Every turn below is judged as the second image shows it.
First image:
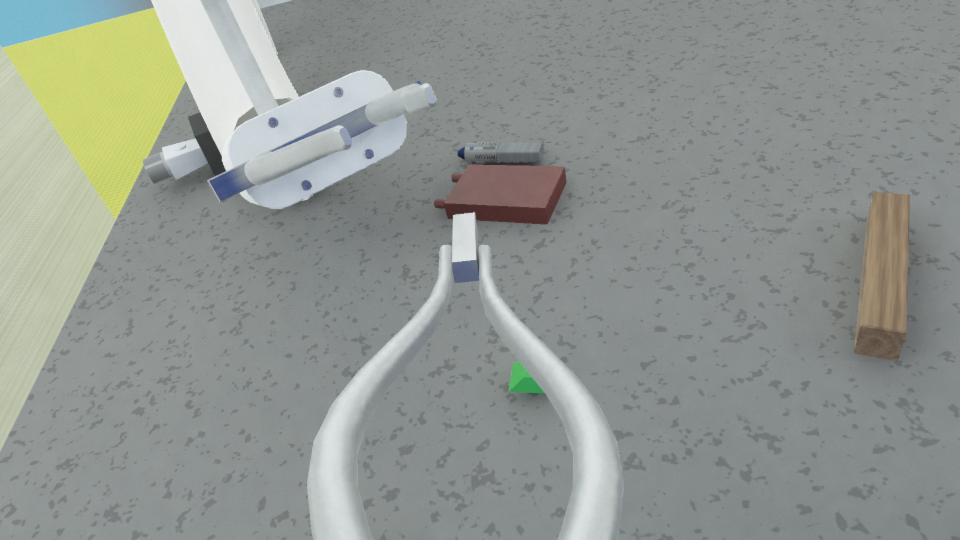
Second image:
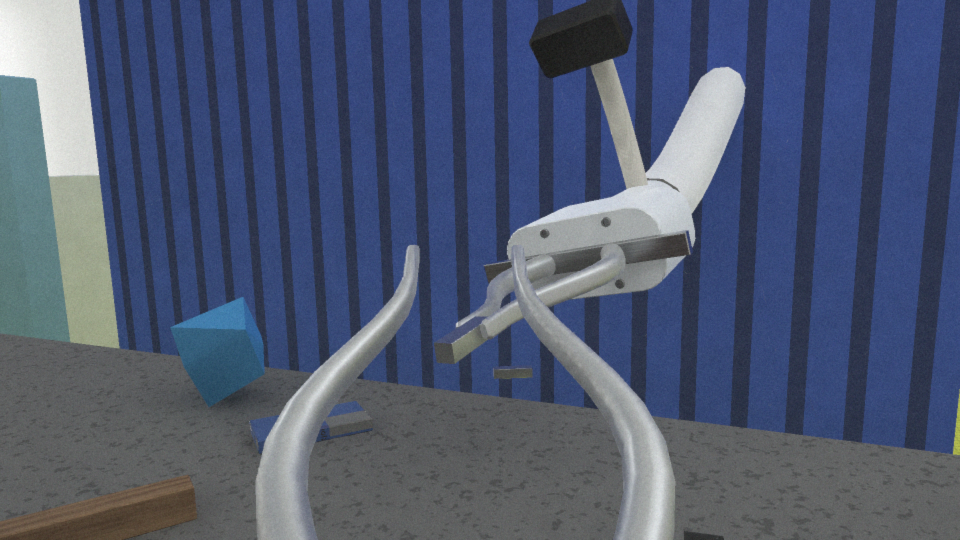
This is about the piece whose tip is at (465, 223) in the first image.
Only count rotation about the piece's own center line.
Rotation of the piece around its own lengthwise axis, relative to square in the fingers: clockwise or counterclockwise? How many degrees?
7.5° clockwise
